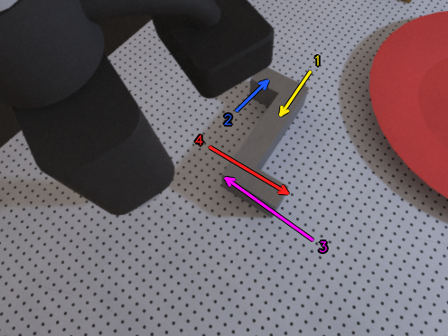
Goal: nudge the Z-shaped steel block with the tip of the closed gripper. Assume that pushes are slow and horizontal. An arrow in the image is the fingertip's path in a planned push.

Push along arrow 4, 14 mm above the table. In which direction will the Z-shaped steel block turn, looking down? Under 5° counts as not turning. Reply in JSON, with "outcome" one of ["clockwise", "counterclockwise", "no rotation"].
{"outcome": "counterclockwise"}
